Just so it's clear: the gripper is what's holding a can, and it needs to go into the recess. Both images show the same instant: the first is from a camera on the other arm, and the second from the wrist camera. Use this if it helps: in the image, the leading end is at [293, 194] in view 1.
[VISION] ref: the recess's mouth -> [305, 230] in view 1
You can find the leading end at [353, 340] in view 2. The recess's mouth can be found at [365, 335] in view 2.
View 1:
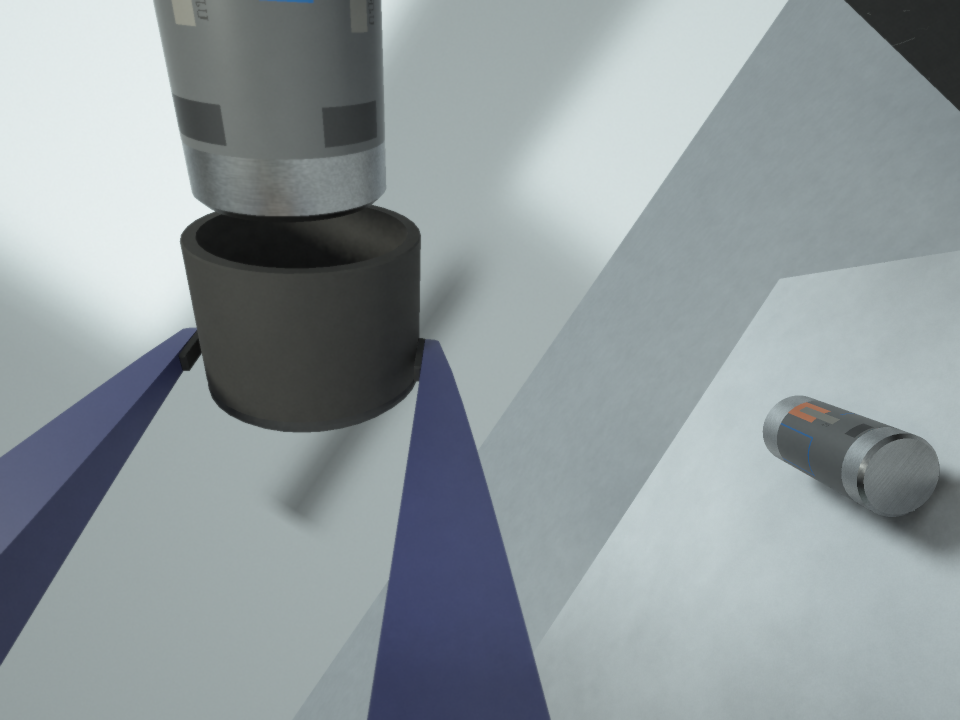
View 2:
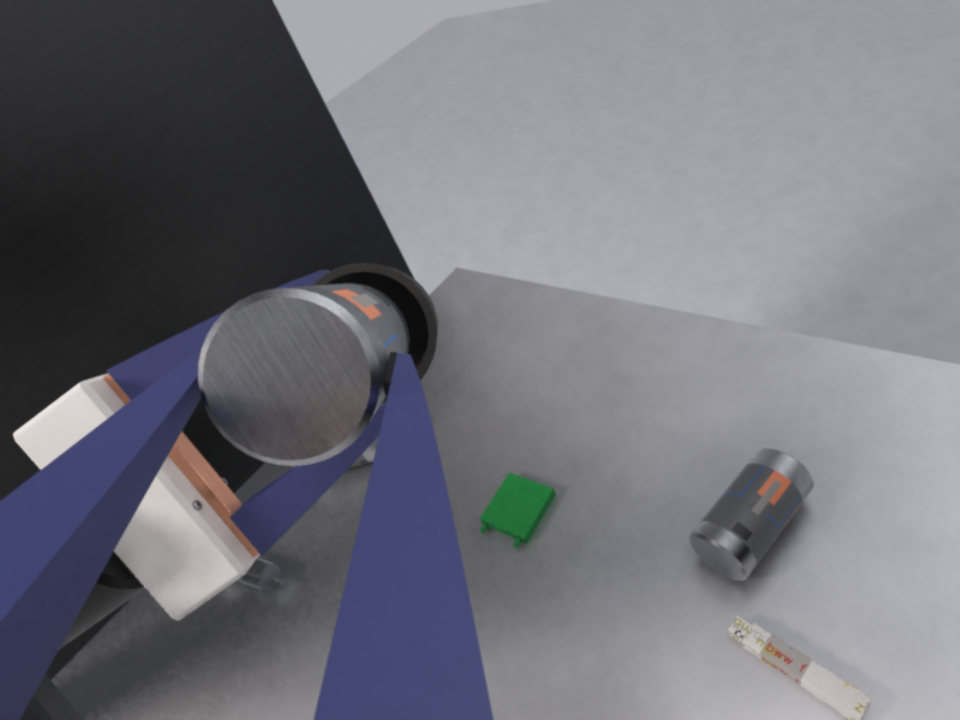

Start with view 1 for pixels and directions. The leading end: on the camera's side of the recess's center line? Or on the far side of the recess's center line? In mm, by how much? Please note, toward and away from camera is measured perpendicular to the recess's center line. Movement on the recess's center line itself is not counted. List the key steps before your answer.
Leading end at [293, 194], recess at [305, 230]
Gap along the axis ≈ 9.7 mm
Pushed straight in, it lands at [297, 234]
Its miss has a component of 4.0 px towards the camera
Scale that way ≈ 1.34 px/mm
Offset = 4.0 / 1.34 = 3.0 mm
Answer: camera's side, 3.0 mm

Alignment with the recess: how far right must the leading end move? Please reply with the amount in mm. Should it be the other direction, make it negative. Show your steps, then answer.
Leading end at [293, 194], recess at [305, 230]
Gap along the axis ≈ 9.7 mm
Pushed straight in, it lands at [297, 234]
Its miss has a component of 8.8 px left
Scale that way ≈ 4.24 px/mm
Offset = 8.8 / 4.24 = 2.1 mm
Answer: 2.1

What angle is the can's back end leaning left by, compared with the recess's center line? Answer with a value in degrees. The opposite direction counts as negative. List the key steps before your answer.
Leading end at [293, 194]
30 mm back along its center line: [277, 51]
If it were straight, that would be at [280, 50]
The difference has a component of 2.5 px left
At about 5.04 px/mm, that's 2.5 / 5.04 = 0.5 mm
Its back end leans asin(0.5 / 30) = 1° that way, so its leading end points right
Answer: 1

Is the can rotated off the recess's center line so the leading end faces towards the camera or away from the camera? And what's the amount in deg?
away, 1°

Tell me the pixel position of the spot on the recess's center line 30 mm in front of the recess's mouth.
[294, 99]

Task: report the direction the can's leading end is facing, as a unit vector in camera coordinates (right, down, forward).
[-0.06, 0.85, 0.53]

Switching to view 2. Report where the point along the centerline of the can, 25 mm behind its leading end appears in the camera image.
[340, 348]

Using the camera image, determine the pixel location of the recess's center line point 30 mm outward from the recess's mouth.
[354, 343]

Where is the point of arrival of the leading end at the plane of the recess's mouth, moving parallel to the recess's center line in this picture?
[356, 337]
